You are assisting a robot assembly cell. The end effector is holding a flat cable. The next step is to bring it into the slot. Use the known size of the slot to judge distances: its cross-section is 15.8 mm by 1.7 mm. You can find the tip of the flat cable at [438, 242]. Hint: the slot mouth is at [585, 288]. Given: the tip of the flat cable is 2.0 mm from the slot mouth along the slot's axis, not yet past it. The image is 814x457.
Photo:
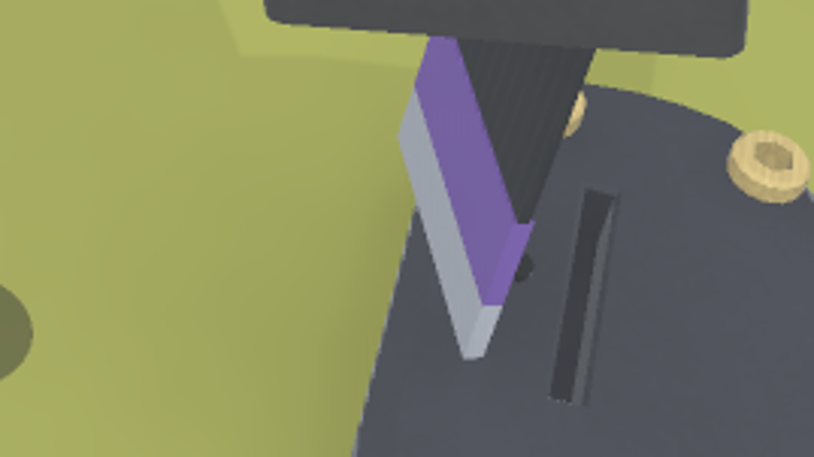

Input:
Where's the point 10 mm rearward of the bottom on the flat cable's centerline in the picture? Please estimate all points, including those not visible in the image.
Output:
[485, 108]
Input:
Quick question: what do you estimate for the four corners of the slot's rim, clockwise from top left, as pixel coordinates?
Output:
[587, 184], [616, 192], [582, 402], [550, 393]
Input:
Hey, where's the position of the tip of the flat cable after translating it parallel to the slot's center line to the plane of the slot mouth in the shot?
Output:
[429, 269]
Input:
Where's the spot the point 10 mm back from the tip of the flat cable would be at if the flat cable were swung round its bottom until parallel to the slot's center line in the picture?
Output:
[482, 104]
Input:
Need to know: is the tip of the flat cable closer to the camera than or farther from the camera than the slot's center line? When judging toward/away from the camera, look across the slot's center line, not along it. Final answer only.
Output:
closer
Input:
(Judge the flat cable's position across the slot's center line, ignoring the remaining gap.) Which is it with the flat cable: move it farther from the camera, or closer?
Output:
Move it farther from the camera, 2.5 mm.
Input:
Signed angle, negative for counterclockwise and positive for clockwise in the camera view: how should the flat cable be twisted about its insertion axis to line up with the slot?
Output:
24°
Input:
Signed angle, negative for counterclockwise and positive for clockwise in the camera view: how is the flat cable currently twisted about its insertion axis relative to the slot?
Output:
-24°
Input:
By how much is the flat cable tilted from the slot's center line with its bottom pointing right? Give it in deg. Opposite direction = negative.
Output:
-1
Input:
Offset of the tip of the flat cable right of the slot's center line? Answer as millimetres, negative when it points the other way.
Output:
-8.1
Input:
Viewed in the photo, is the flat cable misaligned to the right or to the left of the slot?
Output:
Left
